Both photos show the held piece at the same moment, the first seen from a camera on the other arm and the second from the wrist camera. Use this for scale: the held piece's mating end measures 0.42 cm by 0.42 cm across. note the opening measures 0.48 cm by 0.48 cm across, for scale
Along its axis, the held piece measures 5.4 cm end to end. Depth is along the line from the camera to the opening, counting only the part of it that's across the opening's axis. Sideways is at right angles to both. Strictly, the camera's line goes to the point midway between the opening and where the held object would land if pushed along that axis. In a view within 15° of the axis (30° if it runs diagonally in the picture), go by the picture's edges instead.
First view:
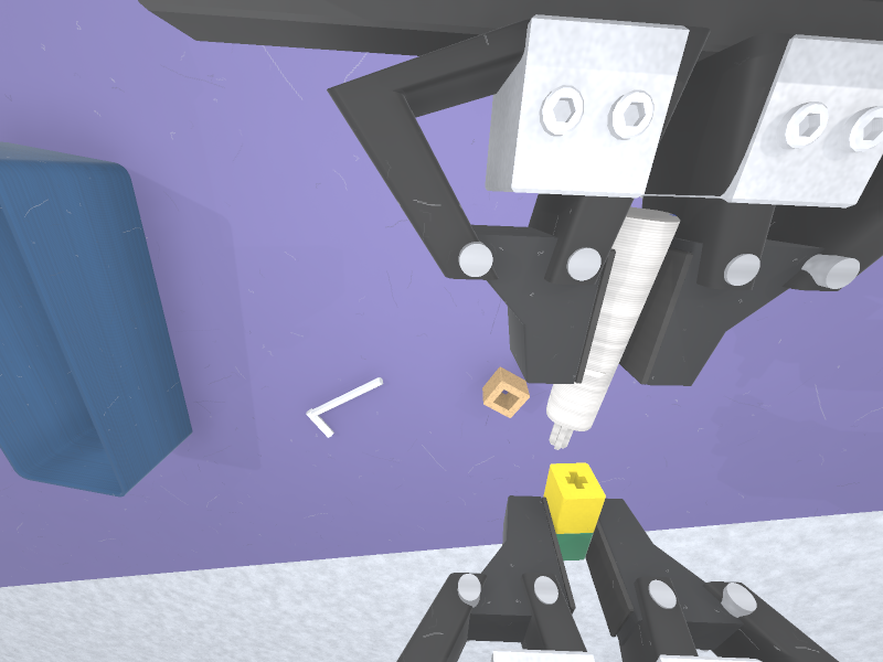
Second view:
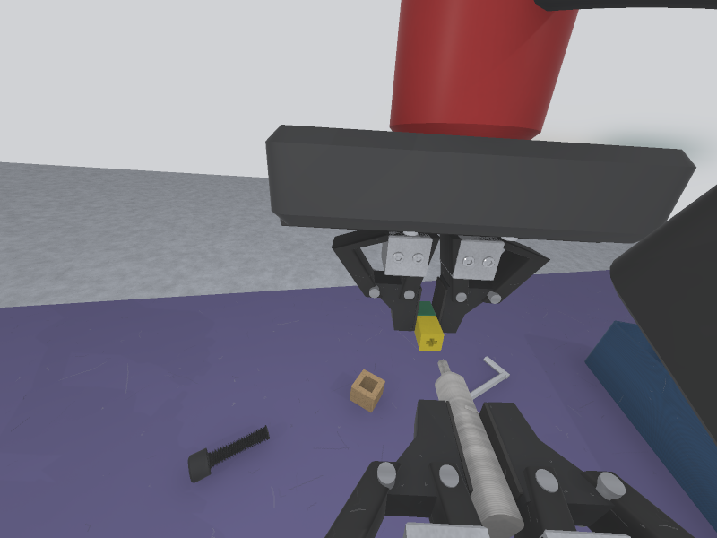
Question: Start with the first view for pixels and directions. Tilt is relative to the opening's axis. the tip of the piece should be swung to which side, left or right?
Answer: right
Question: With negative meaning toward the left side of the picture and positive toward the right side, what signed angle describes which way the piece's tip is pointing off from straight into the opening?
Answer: -5.4°
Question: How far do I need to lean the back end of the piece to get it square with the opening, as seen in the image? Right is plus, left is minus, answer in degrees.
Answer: -5.4°
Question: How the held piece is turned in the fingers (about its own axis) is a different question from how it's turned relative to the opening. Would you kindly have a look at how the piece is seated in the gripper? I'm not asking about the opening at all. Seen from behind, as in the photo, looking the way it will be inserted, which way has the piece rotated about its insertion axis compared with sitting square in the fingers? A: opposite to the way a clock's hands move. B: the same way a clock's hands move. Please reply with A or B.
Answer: B
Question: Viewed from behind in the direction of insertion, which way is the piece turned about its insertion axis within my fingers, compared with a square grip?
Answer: Clockwise
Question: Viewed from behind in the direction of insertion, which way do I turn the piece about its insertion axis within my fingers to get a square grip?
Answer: Anticlockwise
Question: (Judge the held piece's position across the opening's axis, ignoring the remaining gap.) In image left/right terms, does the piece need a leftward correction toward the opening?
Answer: No
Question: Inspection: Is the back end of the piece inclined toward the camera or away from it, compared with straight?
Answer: The back end is inclined 3.9° toward the camera.
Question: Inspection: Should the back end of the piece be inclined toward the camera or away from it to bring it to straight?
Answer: The back end should be inclined 3.9° away from the camera.
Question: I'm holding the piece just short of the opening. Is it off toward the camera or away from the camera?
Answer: It's off away from the camera.
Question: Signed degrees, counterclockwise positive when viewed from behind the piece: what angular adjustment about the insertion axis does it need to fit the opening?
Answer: +26.2
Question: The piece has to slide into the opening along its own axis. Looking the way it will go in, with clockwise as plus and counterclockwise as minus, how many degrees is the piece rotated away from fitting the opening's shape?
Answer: +26.2°
